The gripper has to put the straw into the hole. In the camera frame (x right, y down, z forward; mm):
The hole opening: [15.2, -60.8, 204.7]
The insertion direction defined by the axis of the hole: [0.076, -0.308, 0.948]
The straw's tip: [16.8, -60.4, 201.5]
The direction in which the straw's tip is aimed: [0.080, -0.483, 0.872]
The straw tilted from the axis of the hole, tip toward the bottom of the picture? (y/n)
No
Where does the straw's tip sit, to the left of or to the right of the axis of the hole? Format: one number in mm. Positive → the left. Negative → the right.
-1.8
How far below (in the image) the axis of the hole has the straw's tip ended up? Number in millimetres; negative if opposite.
-0.6
